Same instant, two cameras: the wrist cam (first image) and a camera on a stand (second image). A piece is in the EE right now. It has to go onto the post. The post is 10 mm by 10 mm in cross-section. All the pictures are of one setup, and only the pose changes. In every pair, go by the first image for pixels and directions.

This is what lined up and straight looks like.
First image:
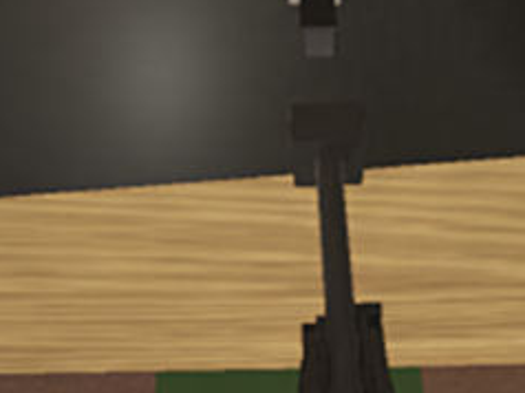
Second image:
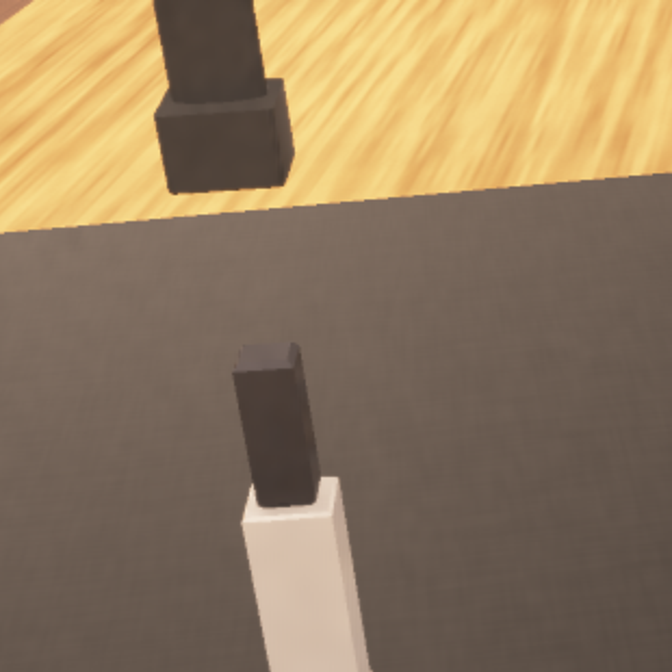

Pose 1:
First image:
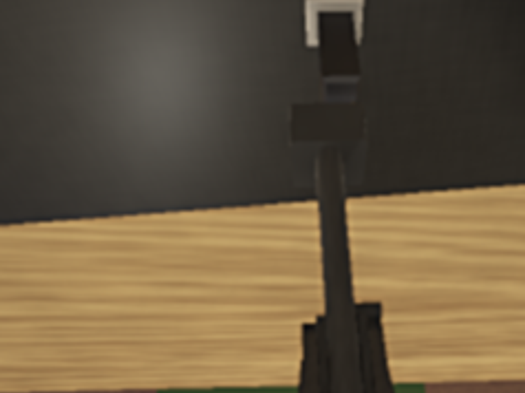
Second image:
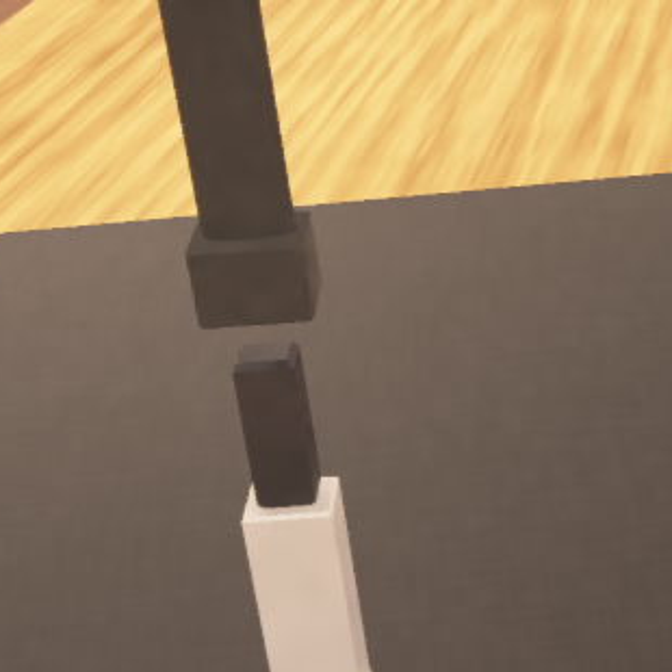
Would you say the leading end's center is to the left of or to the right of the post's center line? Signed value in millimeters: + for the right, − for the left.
-5
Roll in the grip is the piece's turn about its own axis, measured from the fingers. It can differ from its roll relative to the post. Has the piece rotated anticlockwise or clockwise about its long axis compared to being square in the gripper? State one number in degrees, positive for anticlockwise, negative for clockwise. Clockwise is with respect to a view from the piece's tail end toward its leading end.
0
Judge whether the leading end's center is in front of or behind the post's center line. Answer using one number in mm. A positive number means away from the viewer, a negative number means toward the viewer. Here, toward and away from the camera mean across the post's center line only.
1
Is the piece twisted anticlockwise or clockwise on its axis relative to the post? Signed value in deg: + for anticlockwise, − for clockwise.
0
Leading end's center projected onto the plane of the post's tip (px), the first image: [323, 99]
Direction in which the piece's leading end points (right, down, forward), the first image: [-0.08, -0.89, 0.44]
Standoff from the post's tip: 10 mm

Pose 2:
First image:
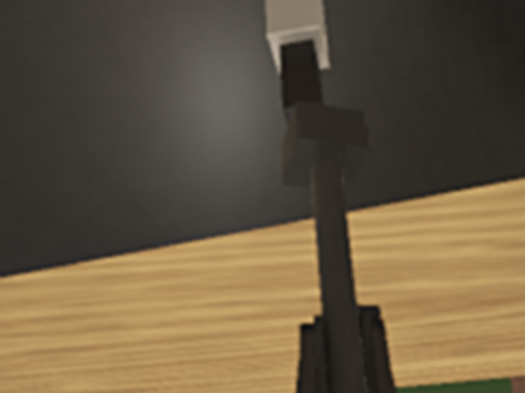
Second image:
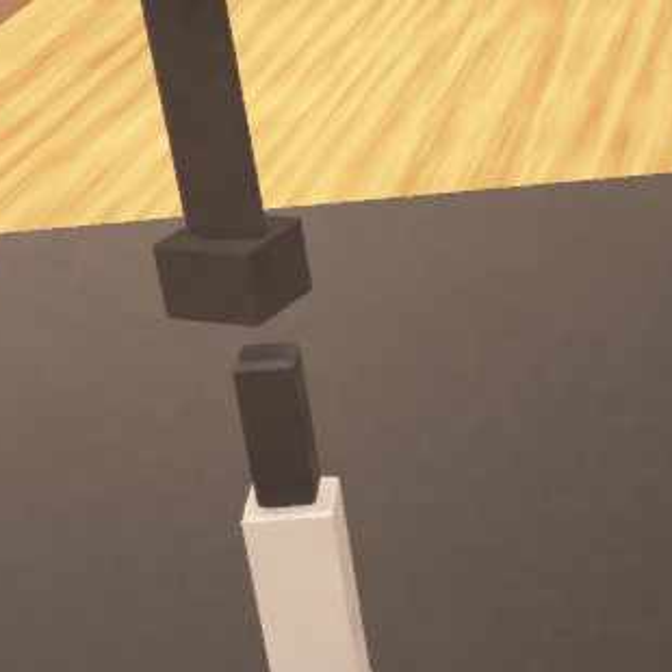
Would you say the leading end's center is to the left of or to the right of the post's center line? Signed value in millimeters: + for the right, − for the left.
4
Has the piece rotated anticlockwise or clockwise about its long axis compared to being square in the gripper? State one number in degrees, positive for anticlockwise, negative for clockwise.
-16
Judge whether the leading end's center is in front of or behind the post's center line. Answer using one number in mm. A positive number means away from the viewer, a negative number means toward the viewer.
-4
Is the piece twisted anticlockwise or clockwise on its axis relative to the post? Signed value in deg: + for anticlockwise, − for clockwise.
-25
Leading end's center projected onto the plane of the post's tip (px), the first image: [320, 110]
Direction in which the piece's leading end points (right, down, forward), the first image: [-0.09, -0.88, 0.46]
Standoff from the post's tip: 7 mm

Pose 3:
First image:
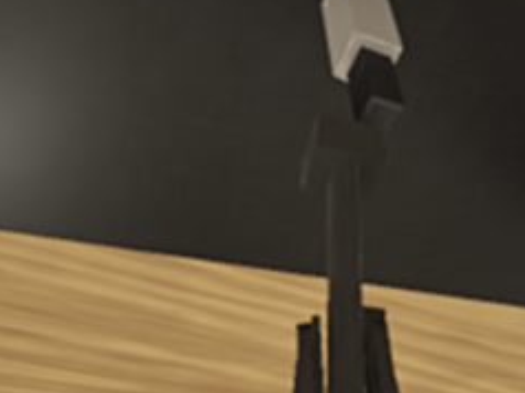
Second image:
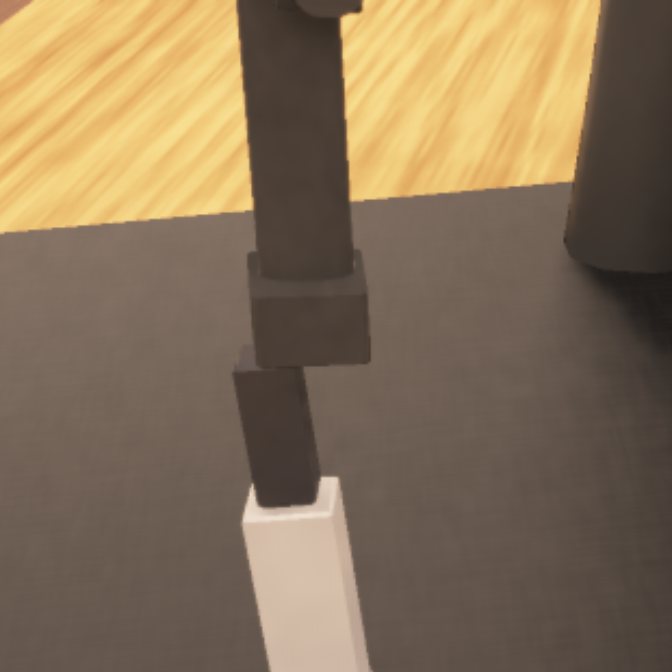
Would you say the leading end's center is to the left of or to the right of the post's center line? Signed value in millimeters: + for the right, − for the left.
-11
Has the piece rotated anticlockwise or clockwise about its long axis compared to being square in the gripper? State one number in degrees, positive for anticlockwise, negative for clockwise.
-16
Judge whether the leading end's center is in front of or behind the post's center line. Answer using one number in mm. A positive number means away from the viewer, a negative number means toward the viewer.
3
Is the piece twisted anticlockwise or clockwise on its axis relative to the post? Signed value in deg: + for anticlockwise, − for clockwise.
7
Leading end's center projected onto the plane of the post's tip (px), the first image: [340, 136]
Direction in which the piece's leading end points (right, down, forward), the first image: [-0.01, -0.83, 0.56]
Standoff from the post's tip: 4 mm
